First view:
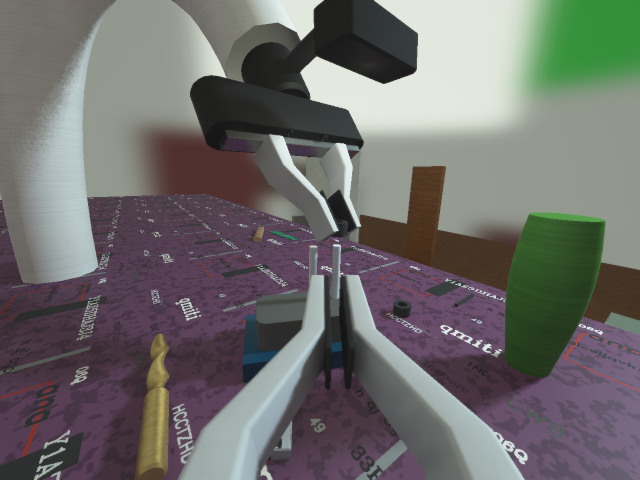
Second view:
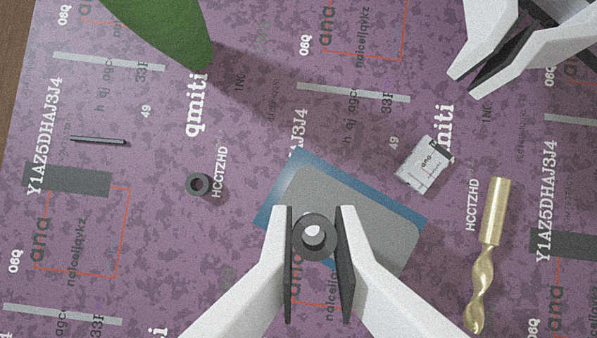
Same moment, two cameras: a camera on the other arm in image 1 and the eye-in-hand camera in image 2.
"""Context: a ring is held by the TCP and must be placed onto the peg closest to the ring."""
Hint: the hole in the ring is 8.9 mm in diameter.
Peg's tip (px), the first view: (336, 245)
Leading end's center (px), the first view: (336, 234)
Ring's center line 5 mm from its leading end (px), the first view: (336, 228)
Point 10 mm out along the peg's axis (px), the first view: (337, 232)
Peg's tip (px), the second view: (311, 228)
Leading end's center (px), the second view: (313, 233)
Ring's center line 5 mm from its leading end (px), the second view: (313, 235)
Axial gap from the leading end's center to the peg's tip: 8 mm
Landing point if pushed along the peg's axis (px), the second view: (311, 230)
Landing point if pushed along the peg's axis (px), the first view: (336, 245)
